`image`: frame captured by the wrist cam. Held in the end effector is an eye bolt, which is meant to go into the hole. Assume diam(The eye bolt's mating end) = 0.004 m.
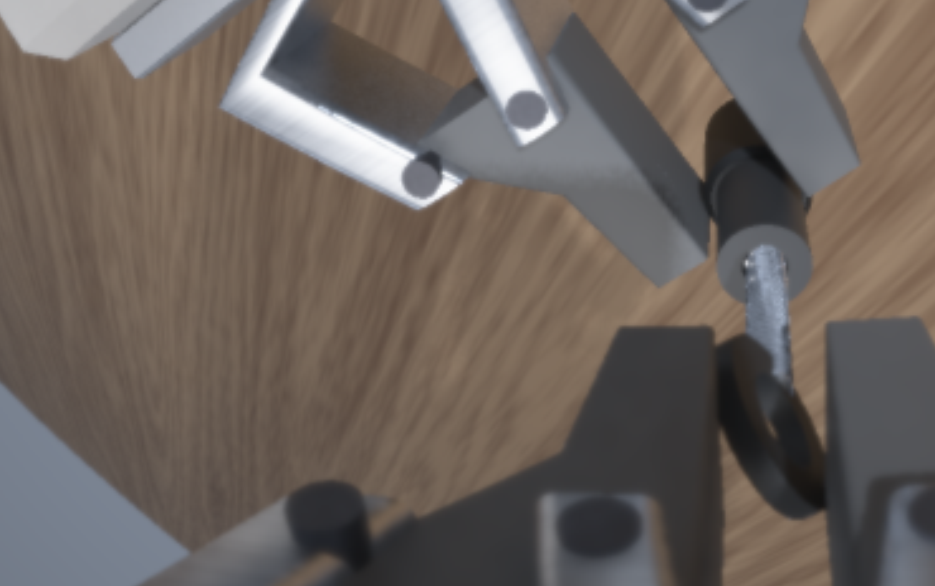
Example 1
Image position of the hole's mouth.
(764, 267)
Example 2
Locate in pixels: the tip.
(765, 262)
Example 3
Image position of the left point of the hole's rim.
(741, 269)
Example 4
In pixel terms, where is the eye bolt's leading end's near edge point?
(764, 245)
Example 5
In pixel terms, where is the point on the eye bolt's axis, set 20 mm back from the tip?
(768, 372)
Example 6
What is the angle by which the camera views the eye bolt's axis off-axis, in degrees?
28
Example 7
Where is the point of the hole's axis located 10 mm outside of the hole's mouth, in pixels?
(769, 316)
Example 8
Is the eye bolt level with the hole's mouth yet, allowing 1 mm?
No
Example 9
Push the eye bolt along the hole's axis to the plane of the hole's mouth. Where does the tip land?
(763, 233)
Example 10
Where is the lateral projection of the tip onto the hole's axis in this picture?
(767, 297)
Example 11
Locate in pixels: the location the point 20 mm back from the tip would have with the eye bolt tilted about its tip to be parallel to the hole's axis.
(776, 376)
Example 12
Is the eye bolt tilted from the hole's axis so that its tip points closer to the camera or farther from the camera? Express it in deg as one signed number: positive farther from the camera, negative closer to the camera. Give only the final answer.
1
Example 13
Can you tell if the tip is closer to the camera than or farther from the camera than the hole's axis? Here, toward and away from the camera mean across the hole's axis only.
Closer
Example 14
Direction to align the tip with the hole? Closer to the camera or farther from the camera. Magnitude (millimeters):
4.1 mm farther
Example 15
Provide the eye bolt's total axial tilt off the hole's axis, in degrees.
2
